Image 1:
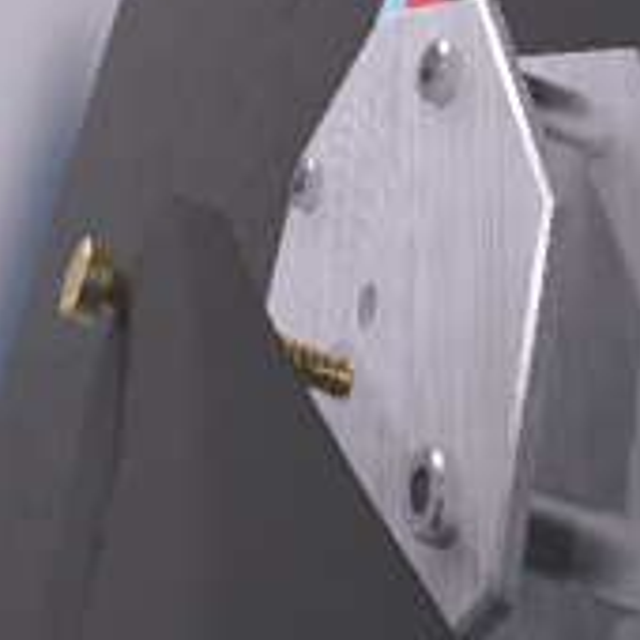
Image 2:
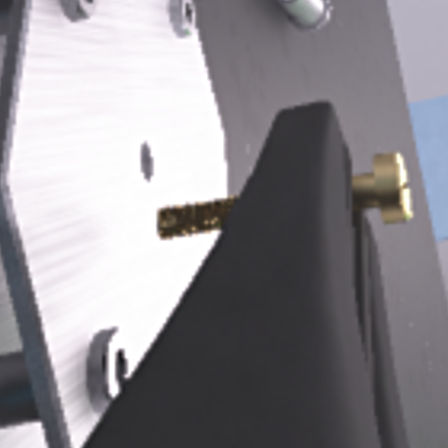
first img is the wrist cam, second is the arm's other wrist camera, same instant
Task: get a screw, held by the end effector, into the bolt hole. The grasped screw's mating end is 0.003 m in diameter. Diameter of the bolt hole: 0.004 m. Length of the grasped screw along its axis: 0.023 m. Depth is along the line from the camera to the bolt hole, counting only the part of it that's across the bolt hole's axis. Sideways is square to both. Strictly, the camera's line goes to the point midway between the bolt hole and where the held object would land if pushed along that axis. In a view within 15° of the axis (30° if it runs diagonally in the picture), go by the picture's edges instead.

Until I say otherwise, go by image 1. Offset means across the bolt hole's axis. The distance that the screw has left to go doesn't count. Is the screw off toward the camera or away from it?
toward
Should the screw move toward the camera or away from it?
away
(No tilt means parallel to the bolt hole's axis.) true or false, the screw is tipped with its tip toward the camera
false
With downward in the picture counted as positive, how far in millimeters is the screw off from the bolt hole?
+5.8 mm
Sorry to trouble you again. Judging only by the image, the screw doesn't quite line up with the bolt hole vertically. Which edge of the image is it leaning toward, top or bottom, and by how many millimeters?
Bottom, 5.8 mm
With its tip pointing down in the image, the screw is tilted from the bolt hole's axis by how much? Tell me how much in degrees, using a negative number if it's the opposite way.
+2.4
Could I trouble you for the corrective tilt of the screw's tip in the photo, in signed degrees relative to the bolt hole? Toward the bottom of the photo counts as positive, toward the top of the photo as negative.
-2.4°
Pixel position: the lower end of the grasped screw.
[346, 381]
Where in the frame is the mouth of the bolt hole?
[366, 307]
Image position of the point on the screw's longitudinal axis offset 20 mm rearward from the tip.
[112, 289]
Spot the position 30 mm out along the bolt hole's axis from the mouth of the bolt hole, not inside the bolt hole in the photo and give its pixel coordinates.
[45, 197]
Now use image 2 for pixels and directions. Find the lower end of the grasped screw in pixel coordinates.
[160, 223]
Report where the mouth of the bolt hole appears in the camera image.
[146, 161]
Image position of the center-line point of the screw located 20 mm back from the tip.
[369, 190]
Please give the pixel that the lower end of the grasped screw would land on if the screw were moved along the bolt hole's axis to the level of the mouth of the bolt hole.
[123, 231]
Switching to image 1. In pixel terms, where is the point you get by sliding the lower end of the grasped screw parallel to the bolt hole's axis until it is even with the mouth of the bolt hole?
[389, 396]
